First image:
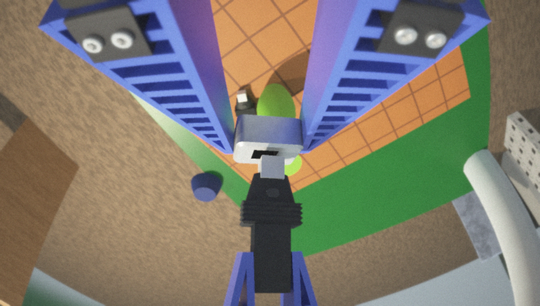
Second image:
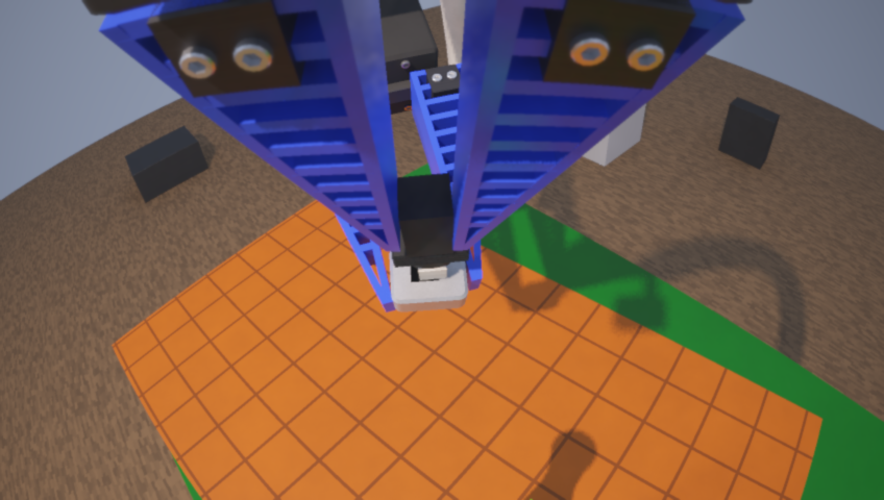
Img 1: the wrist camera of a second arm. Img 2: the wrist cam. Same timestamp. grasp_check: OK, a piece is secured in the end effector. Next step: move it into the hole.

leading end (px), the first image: (271, 159)
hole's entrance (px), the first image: (264, 155)
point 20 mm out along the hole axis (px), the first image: (264, 193)
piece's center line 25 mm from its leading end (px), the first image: (270, 207)
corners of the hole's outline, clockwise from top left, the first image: (253, 149), (278, 151), (273, 159), (250, 158)
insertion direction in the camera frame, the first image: [-0.02, -0.93, 0.37]
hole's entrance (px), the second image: (424, 268)
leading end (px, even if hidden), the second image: (432, 266)
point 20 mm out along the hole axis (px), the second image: (423, 251)
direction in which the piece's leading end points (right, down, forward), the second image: [0.02, 0.36, 0.93]
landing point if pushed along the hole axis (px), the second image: (432, 268)
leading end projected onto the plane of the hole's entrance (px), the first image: (271, 155)
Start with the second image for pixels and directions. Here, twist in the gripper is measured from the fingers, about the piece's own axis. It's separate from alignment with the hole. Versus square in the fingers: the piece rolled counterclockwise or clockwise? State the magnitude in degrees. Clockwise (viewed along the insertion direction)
4 degrees counterclockwise
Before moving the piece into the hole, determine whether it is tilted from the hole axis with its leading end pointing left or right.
right
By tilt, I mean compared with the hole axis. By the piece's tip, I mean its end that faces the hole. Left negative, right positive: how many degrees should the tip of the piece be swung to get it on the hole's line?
-2°
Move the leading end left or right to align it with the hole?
left
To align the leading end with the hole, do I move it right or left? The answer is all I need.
left
